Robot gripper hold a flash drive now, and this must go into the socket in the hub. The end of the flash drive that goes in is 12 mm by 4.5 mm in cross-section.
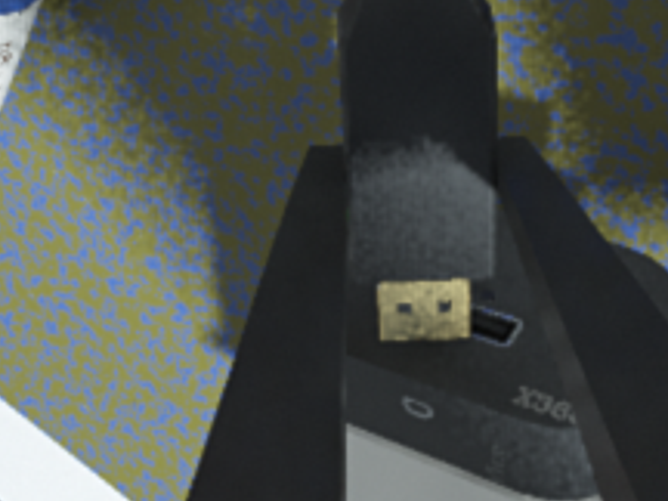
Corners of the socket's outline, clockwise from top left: (439, 295), (519, 323), (505, 345), (423, 316)
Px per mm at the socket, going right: 7.3
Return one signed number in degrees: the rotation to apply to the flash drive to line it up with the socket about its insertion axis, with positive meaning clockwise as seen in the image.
31
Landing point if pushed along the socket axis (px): (424, 339)
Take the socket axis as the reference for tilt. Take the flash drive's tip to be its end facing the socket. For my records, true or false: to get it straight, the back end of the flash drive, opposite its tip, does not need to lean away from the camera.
True
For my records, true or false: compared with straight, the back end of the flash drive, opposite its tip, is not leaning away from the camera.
False
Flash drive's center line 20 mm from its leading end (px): (420, 208)
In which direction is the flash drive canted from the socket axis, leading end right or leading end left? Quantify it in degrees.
0 degrees
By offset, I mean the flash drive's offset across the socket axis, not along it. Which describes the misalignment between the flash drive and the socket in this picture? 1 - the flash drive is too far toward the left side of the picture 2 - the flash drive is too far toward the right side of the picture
1
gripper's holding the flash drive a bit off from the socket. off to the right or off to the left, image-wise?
to the left
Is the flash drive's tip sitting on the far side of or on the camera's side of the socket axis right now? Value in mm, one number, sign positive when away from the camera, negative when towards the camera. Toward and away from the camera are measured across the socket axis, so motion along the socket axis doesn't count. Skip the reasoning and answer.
-3.7
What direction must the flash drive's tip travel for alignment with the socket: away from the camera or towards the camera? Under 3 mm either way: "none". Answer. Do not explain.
Away
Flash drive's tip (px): (424, 329)
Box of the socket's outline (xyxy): [423, 295, 519, 345]
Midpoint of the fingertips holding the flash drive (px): (417, 154)
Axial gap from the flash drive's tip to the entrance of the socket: 1.8 mm
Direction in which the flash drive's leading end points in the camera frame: [0.06, 0.88, 0.48]
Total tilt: 3 degrees
